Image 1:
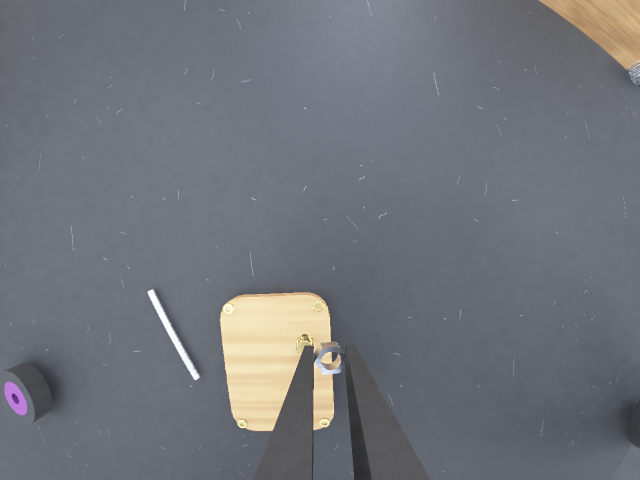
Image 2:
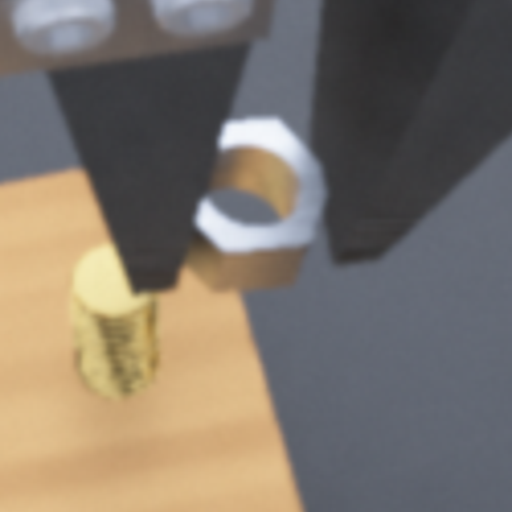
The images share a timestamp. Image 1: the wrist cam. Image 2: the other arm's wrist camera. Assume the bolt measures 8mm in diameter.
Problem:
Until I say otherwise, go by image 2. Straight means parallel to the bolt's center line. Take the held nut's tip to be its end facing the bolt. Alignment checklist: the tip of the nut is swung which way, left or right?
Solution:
left

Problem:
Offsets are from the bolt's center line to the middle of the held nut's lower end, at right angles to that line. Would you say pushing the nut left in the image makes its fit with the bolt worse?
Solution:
No

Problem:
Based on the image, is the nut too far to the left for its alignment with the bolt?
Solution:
No

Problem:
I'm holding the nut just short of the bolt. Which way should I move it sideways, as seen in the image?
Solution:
Left.

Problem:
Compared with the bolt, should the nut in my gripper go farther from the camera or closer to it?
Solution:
It should go closer to the camera.

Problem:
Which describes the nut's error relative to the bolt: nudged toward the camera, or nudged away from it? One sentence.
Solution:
It's nudged away from the camera.

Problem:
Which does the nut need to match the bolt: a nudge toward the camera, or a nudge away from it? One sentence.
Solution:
It needs a nudge toward the camera.
